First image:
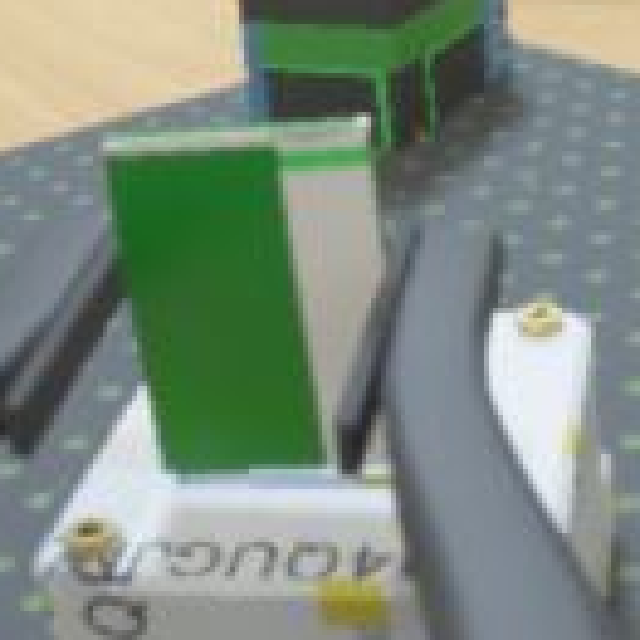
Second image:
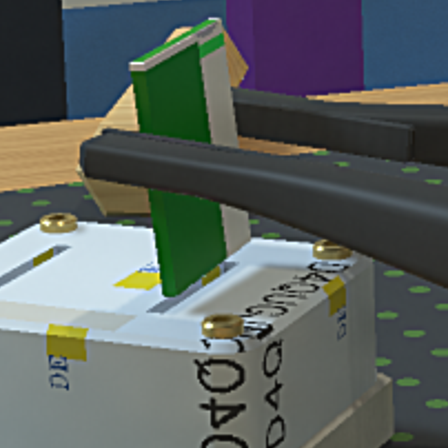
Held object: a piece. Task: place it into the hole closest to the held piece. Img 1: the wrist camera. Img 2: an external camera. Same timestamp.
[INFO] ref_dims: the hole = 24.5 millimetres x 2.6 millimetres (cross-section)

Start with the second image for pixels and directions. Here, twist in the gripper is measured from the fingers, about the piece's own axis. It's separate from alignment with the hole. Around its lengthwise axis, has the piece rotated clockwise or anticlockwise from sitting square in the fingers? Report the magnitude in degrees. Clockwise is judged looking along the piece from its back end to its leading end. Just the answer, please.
0°
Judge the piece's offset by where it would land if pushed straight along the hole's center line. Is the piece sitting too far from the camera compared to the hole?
No
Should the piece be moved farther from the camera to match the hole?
Yes
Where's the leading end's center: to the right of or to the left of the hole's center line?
right
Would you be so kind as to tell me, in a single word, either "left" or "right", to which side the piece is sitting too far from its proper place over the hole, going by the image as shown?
right
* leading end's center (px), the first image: (289, 467)
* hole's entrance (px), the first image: (299, 480)
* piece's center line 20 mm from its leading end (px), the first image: (253, 262)
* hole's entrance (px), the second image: (194, 286)
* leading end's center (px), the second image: (208, 268)
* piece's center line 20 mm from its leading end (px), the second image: (188, 126)
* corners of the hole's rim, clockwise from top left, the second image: (145, 311), (223, 261), (240, 262), (163, 313)
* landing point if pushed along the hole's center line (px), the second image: (209, 288)
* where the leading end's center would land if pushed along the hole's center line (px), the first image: (293, 493)
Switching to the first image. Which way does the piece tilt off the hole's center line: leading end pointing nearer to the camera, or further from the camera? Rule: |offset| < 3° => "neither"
nearer
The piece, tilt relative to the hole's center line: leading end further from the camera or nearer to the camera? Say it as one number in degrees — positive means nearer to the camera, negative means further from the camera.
5
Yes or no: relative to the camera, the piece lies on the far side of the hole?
No
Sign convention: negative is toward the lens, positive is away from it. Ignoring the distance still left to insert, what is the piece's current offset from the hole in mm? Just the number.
-2.2
